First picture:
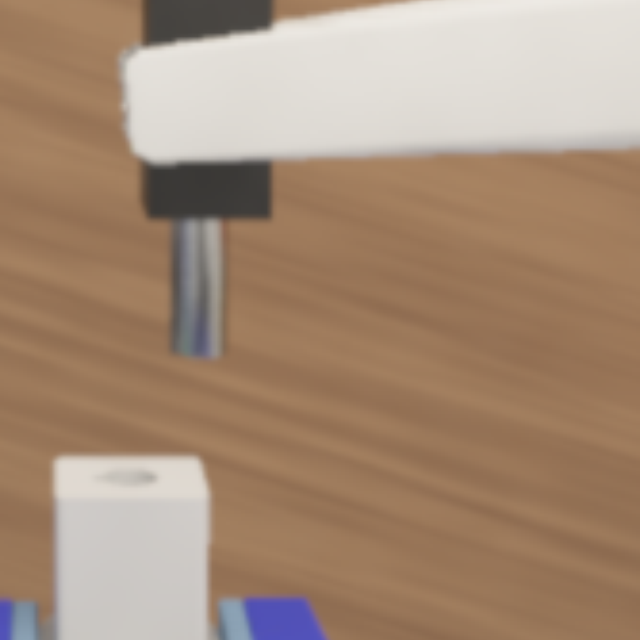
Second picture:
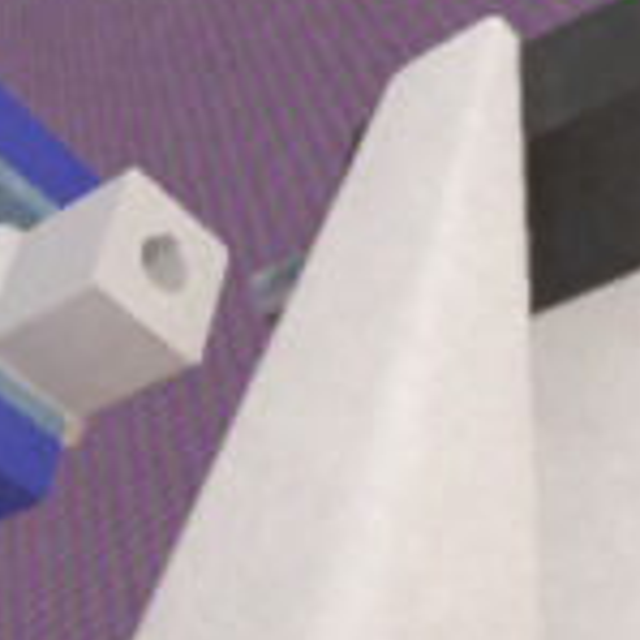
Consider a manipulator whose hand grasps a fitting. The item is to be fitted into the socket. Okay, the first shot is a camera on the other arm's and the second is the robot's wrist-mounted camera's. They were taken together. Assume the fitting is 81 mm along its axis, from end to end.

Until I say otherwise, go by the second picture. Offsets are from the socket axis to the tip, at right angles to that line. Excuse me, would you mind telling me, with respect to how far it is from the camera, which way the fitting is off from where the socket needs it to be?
Too near the camera
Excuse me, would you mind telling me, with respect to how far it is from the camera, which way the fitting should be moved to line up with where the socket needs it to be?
Farther from the camera
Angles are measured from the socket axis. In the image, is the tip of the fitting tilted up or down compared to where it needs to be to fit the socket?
up
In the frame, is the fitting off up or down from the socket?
down
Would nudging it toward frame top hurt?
No
